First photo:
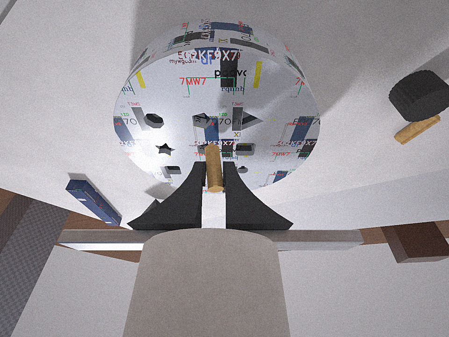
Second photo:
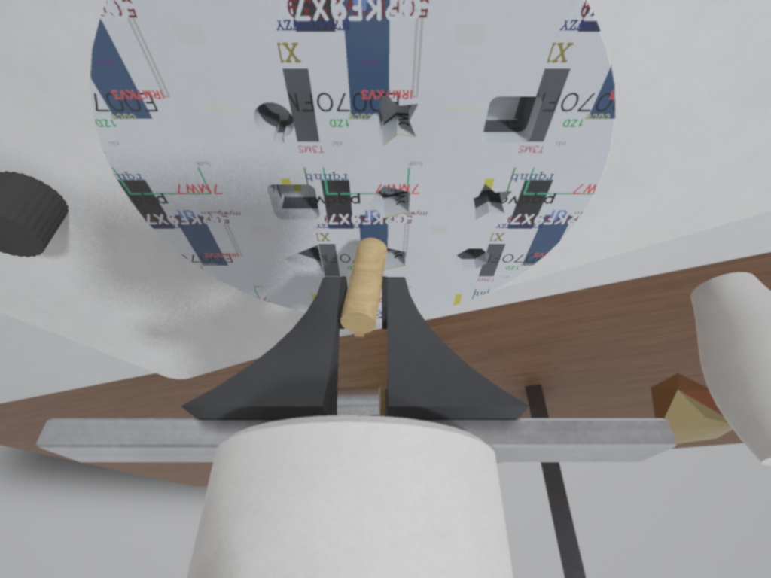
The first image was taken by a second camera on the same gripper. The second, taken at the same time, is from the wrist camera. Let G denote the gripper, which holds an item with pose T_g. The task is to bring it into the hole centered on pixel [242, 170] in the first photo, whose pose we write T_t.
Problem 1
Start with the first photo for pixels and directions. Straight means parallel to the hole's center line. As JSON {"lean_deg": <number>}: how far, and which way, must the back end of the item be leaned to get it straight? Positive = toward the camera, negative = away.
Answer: {"lean_deg": 6}
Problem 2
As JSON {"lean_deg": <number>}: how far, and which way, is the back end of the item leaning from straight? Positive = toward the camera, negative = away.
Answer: {"lean_deg": -6}
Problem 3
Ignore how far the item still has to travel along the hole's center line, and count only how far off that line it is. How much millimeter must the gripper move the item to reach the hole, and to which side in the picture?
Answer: 21.9 mm to the right
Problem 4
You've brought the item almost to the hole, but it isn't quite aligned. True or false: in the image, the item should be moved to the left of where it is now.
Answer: False
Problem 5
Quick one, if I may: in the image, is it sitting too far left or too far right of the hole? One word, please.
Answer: left
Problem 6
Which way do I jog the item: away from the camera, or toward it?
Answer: away
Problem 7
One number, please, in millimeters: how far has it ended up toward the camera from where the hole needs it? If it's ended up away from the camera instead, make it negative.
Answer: +38.4 mm
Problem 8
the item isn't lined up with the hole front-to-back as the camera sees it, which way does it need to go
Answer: back, away from the camera
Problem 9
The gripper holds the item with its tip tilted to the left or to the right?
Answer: The tip is tilted to the left.
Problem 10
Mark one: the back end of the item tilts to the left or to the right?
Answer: right
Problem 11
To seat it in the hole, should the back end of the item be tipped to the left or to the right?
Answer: left
